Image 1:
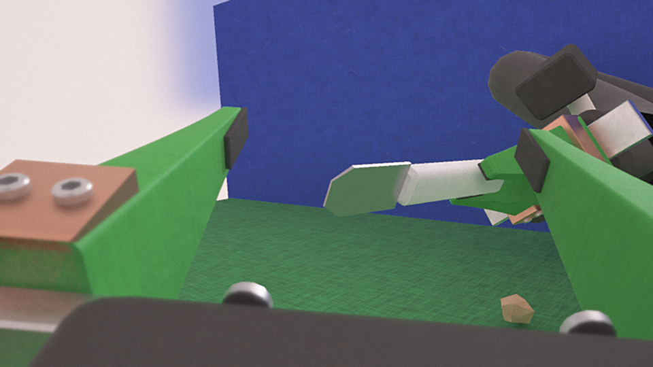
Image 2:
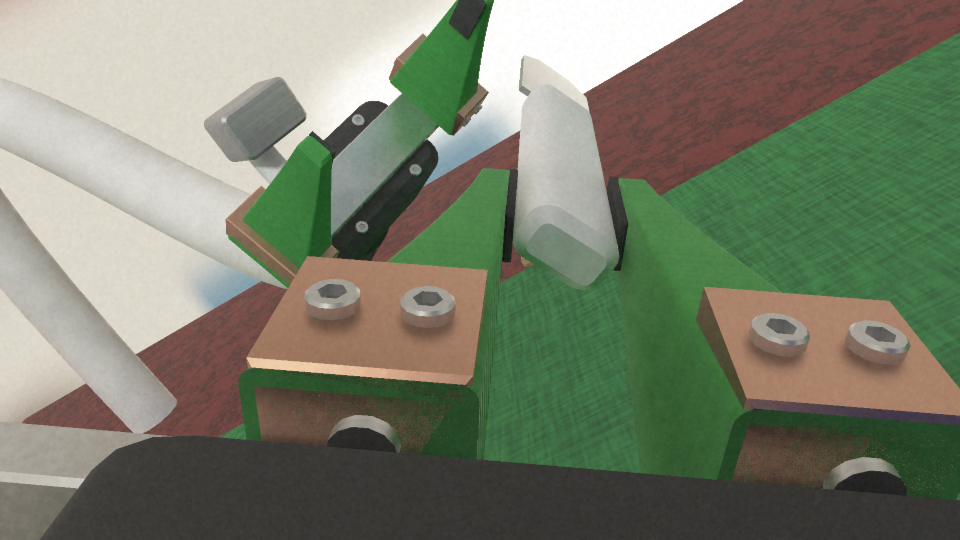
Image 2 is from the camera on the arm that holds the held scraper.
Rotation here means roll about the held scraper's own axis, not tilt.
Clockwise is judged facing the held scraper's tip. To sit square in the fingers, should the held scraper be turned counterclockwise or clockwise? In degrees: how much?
clockwise, 30°
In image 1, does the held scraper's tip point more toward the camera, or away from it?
toward
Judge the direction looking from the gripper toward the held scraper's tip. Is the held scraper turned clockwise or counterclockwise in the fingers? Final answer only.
clockwise
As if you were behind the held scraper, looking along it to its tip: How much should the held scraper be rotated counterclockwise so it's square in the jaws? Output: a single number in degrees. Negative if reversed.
30
